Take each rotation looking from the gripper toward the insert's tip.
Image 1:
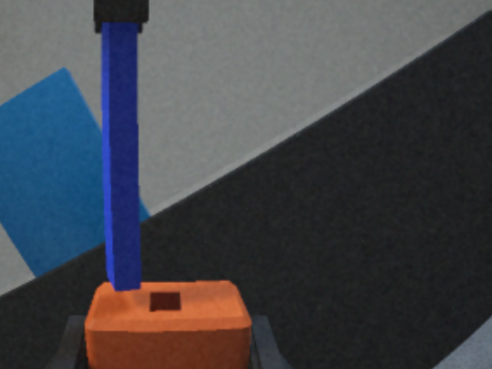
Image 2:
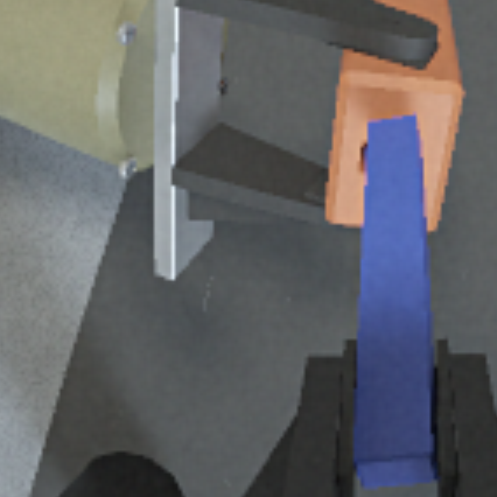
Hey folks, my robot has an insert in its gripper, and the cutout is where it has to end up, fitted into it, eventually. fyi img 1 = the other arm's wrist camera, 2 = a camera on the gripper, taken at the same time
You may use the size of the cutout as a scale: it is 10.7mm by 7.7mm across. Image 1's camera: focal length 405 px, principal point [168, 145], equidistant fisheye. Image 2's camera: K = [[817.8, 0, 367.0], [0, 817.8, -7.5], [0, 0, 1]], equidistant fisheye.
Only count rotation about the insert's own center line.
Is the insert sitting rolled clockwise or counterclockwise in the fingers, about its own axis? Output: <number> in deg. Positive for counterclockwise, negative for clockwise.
10
